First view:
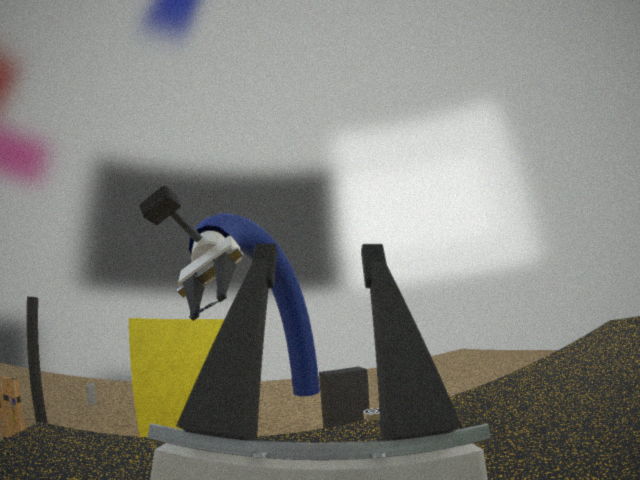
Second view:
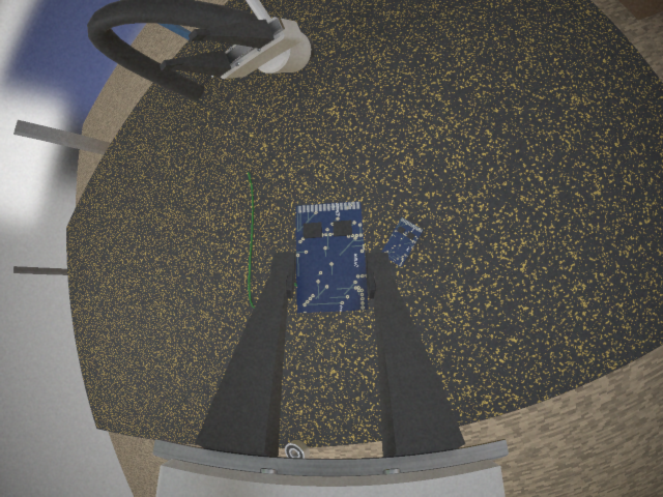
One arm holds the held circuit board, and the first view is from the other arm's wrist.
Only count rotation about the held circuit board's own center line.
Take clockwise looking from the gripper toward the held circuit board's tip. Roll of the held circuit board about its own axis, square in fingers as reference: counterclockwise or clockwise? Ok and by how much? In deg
4.4 deg counterclockwise

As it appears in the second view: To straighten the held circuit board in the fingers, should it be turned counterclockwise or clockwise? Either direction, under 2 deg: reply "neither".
clockwise
